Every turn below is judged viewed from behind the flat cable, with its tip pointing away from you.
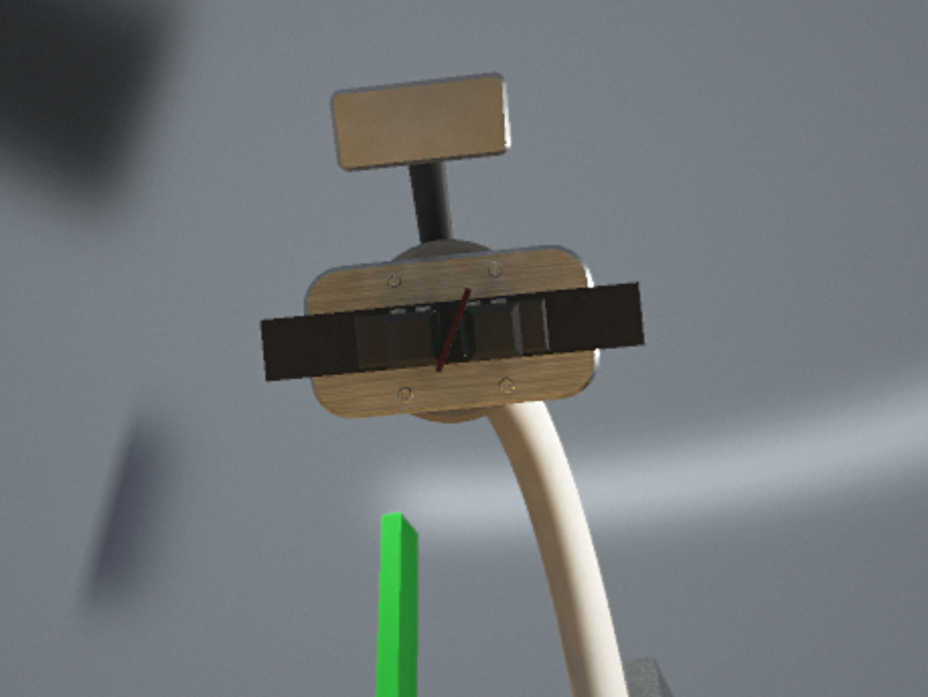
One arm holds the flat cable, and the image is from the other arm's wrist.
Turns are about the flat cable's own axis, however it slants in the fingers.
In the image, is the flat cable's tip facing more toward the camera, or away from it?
Toward
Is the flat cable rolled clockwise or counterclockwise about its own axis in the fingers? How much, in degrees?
Counterclockwise, 26°
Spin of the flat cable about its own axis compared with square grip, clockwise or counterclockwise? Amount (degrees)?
Counterclockwise, 26°
